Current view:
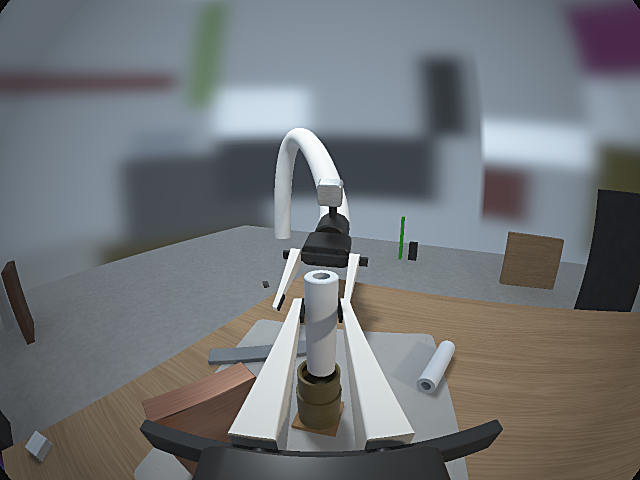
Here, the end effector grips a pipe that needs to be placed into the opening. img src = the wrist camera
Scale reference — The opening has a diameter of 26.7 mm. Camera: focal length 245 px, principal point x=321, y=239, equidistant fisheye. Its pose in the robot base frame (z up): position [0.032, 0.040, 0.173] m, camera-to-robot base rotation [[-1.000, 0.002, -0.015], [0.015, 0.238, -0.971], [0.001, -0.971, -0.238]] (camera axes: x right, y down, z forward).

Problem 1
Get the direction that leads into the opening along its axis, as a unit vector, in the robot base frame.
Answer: [0.00, 0.00, -1.00]
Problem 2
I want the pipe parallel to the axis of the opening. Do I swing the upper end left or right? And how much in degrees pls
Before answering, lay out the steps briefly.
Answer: Bottom at x=320, y=366
50 mm back along its center line: x=321, y=313
If it were straight, that would be at x=321, y=313
The difference has a component of 0.2 px right
At about 1.49 px/mm, that's 0.2 / 1.49 = 0.1 mm
Its upper end leans asin(0.1 / 50) = 0° that way
Final answer: 0°
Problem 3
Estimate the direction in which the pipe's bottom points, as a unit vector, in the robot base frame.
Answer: [0.00, 0.00, -1.00]
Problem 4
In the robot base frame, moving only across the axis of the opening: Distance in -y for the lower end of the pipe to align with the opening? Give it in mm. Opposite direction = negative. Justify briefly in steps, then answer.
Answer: Move right ≈ -1.7 mm, along [-1.00, 0.01, 0.00]
Move away from the camera ≈ -1.1 mm, along [-0.01, -1.00, 0.00]
y: -1.7 × 0.01 + -1.1 × -1.0 = 1.1 mm
Final answer: -1.1
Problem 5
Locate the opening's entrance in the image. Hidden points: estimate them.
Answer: x=318, y=370
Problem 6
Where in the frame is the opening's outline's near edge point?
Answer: x=318, y=383
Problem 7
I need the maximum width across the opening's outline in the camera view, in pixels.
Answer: 34 px
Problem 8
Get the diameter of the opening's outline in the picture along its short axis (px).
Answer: 23 px
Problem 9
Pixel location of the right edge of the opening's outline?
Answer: x=335, y=370
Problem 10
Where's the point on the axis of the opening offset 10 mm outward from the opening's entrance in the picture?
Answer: x=318, y=361
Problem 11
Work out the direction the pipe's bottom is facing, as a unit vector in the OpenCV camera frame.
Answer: [0.00, 0.97, 0.24]
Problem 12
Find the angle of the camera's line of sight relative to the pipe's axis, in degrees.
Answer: 46°
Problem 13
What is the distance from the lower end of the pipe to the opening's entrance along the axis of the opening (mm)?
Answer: 3.4 mm
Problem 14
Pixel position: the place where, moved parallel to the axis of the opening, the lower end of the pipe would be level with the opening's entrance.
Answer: x=320, y=369
